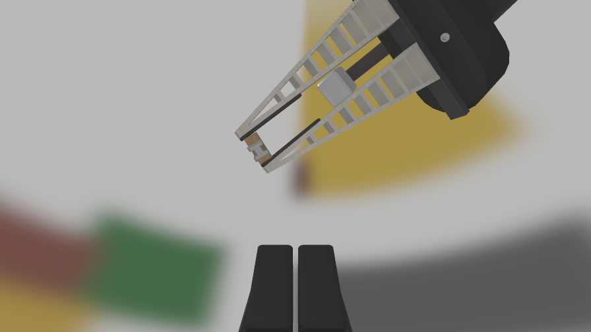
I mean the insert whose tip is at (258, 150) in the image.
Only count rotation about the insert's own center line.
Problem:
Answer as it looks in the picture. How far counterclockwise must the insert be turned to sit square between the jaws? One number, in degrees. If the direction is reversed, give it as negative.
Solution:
6
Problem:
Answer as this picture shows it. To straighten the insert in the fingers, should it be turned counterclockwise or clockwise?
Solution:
counterclockwise
